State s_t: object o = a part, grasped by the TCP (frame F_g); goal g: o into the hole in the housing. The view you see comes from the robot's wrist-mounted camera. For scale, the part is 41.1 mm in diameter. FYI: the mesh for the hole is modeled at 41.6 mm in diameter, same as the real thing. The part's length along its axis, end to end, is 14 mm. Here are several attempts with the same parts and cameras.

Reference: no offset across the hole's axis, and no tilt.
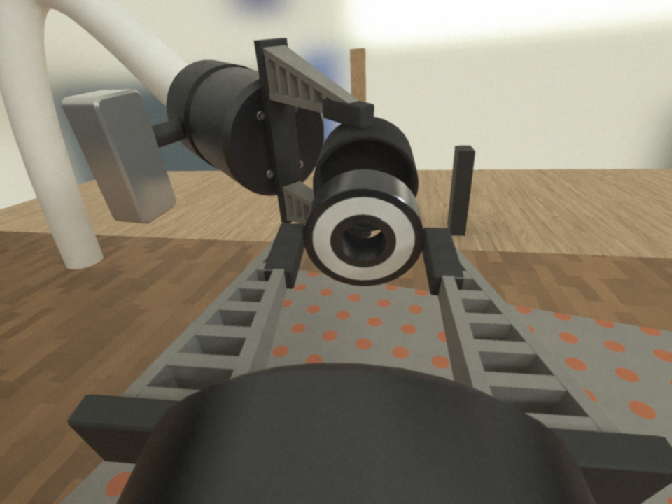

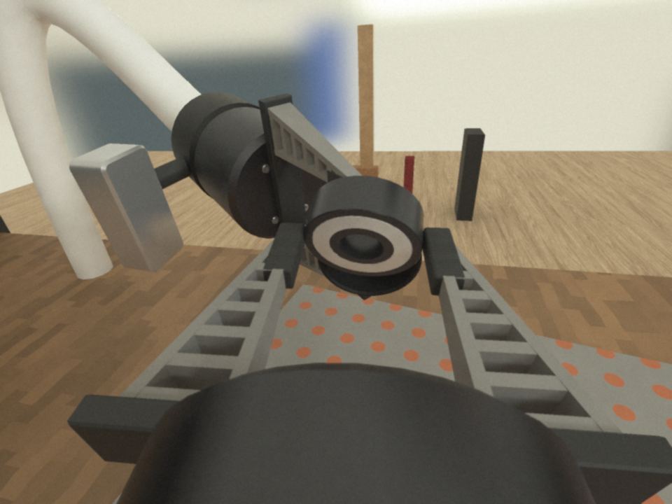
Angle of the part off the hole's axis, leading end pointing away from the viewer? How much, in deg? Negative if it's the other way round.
-17
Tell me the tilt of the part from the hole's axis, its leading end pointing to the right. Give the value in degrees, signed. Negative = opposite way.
5

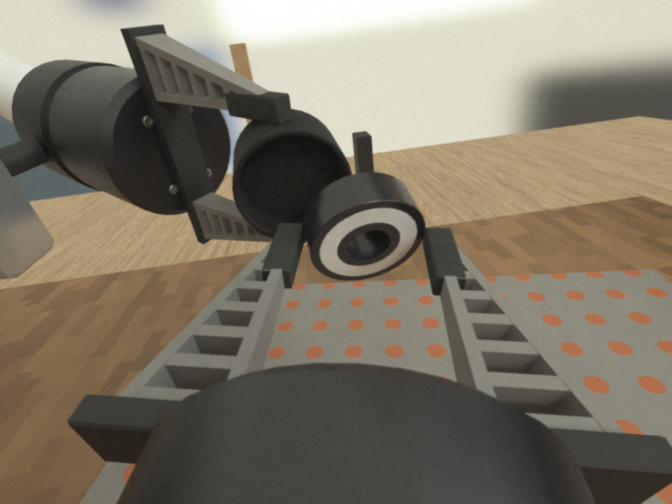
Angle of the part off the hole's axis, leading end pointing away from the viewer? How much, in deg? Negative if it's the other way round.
-12

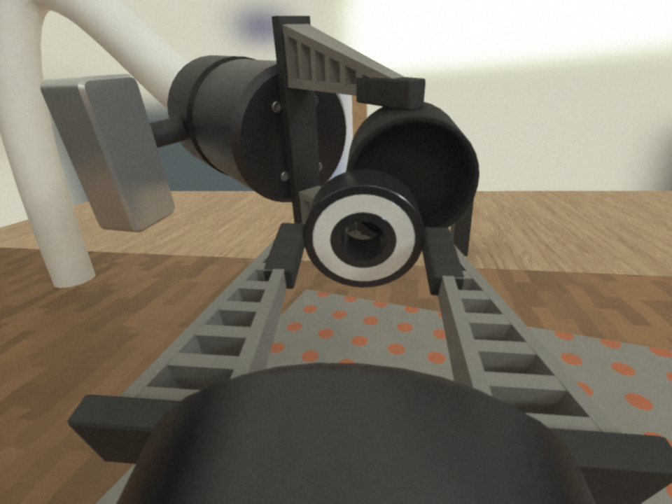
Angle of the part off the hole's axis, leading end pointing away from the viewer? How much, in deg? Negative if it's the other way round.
0
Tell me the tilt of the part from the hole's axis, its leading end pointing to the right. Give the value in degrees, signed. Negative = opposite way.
0

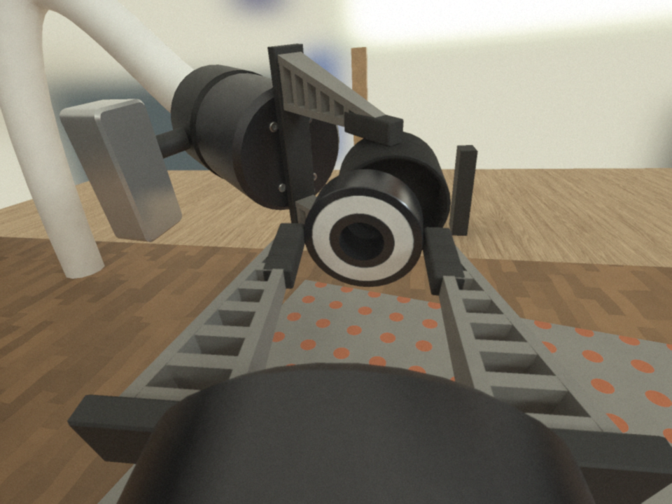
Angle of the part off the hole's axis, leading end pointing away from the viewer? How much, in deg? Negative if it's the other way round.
2
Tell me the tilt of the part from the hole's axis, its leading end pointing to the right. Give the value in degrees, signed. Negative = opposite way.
6

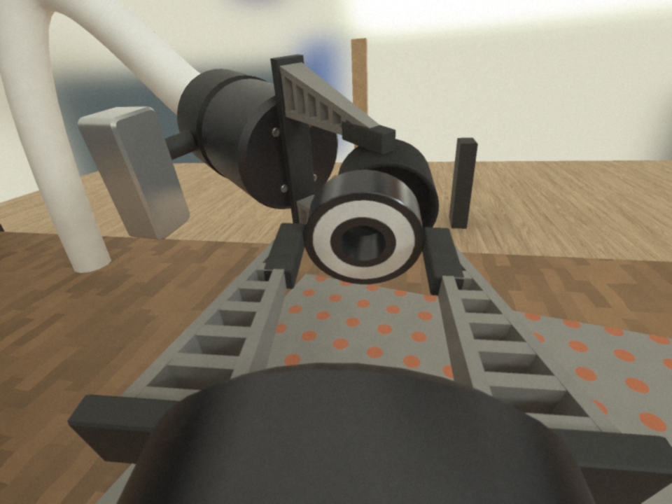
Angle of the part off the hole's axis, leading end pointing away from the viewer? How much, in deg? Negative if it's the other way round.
-3
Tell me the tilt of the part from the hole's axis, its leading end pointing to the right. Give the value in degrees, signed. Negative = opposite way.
0

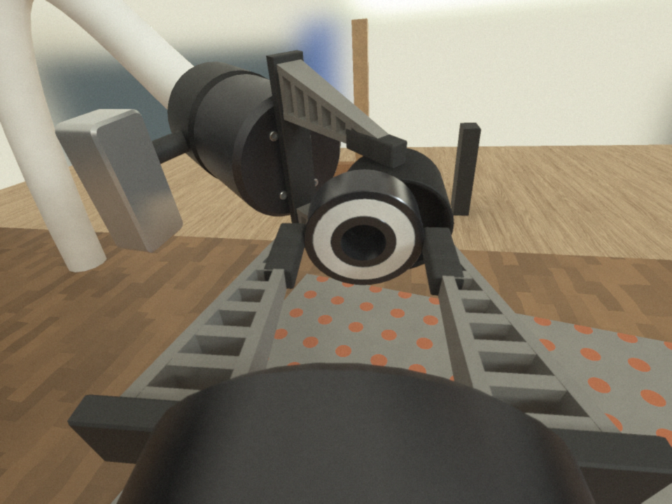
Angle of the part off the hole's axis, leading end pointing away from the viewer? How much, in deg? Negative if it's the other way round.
1
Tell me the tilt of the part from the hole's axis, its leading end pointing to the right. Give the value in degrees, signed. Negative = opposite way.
-2

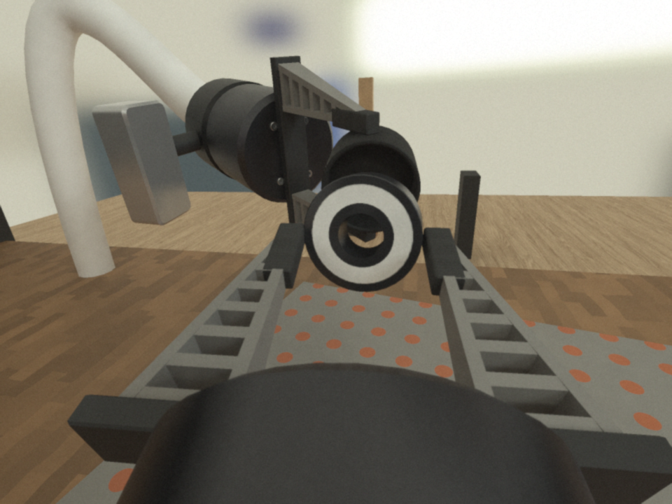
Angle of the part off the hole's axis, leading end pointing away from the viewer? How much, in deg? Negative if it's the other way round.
17
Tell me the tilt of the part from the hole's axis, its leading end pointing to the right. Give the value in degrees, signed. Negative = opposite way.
8
